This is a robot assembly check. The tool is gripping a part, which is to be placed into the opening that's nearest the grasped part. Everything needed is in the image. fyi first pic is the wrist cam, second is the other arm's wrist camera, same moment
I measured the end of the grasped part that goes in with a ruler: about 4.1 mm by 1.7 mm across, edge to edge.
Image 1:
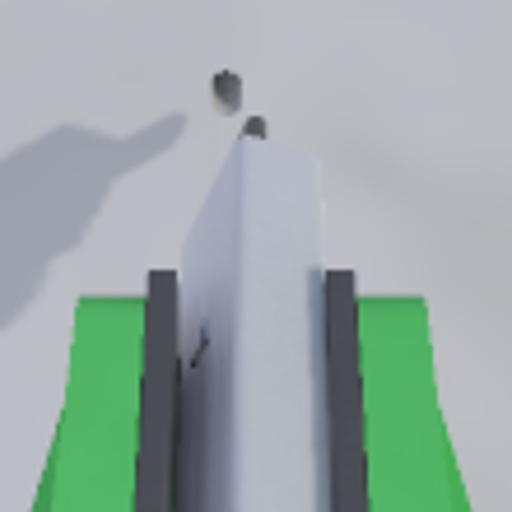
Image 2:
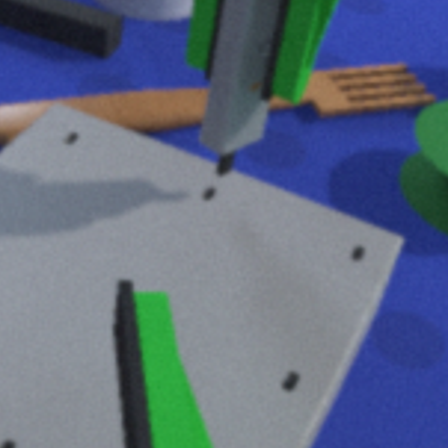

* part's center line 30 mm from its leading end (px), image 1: (249, 449)
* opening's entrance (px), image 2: (209, 193)
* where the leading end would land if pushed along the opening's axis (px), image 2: (219, 193)
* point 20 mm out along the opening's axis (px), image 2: (223, 112)
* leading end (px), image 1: (249, 135)
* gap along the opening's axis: 0.6 cm
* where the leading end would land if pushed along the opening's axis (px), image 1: (250, 83)
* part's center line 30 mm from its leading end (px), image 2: (251, 38)
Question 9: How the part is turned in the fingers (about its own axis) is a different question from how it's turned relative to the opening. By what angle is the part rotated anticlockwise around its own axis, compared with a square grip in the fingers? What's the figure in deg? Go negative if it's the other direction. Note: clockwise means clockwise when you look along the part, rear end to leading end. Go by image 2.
-21
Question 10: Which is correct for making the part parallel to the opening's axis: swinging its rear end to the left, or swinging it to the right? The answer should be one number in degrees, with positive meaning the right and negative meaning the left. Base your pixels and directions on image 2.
-1
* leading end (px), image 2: (223, 172)
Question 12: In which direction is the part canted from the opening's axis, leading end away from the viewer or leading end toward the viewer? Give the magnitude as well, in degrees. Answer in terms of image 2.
toward, 4°
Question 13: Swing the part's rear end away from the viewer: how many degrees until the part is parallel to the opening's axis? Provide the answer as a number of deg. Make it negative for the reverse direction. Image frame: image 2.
-4
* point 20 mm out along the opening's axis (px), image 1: (223, 292)
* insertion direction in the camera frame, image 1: [0.00, -0.66, 0.75]
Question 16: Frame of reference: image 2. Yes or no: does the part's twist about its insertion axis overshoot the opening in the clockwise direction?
Yes
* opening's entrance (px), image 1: (226, 93)
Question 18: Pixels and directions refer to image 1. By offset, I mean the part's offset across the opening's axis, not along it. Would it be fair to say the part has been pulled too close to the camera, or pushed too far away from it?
pulled
